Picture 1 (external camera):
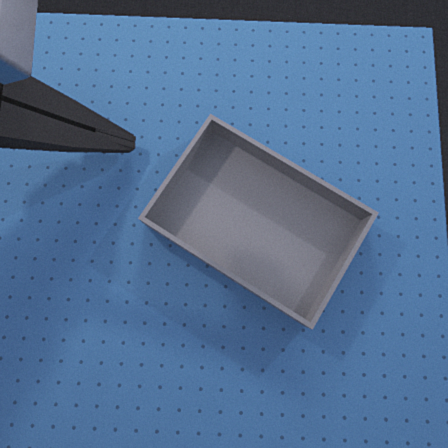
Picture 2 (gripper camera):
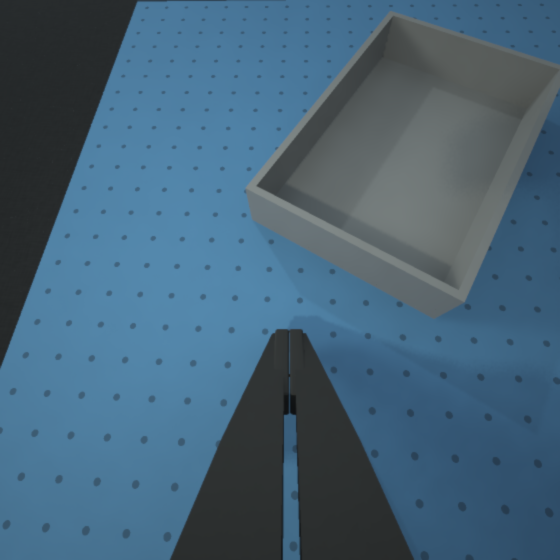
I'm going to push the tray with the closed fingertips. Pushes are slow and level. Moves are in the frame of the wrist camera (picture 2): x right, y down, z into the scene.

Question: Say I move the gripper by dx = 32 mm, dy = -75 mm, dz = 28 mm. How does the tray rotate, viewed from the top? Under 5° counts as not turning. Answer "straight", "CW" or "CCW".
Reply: CW
